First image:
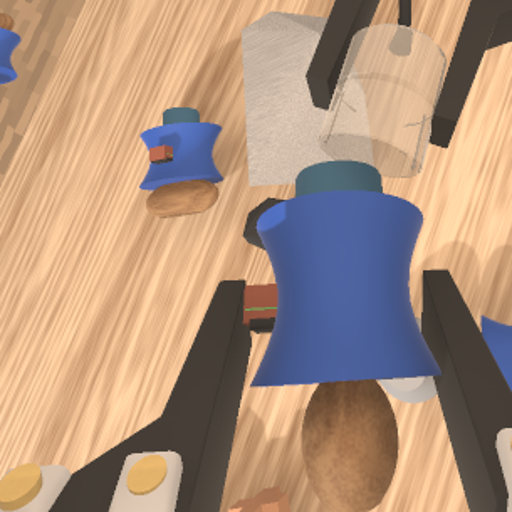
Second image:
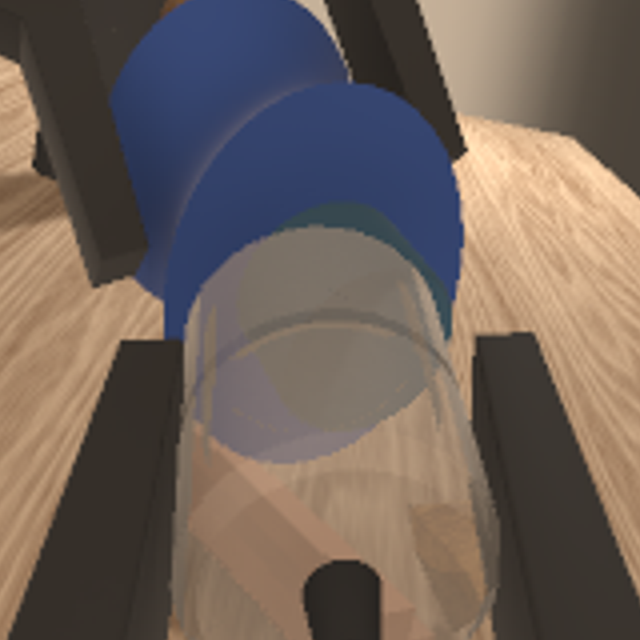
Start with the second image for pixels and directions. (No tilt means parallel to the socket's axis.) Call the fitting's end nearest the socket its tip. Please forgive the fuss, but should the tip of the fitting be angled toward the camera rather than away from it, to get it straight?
Yes
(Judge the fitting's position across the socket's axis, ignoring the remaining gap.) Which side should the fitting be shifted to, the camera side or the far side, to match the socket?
The camera side, 6.3 mm.
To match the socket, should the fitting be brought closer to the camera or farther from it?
Closer
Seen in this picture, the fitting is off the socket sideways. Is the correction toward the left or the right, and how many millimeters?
Toward the left, 5.6 mm
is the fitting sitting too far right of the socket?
yes
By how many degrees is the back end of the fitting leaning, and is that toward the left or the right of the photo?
18.5°, toward the left.
